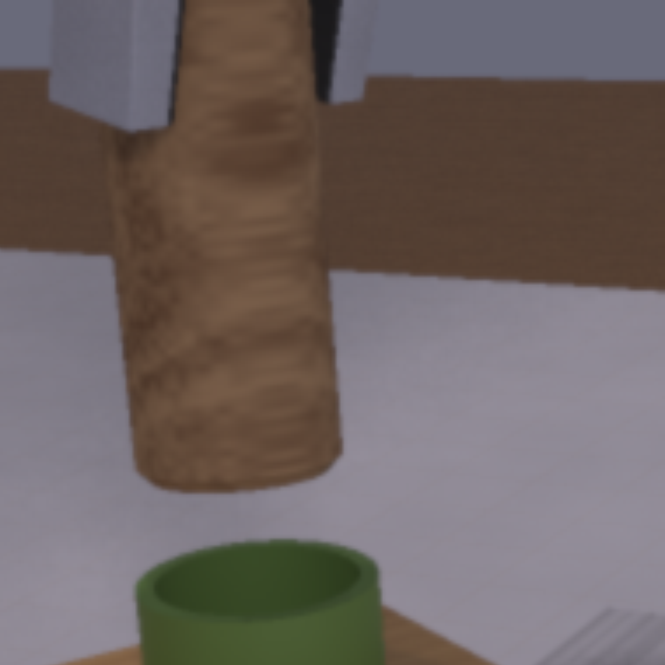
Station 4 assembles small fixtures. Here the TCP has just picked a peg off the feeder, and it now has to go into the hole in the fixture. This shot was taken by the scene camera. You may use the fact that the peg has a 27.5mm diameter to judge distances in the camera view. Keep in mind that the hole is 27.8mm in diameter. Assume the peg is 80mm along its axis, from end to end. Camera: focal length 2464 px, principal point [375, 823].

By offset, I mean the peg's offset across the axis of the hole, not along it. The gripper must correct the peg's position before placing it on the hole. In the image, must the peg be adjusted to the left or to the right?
To the right
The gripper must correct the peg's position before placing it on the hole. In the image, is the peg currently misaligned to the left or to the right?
To the left
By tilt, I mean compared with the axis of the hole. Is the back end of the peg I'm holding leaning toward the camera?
No.
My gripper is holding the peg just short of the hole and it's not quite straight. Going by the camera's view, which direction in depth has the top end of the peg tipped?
Away from the camera
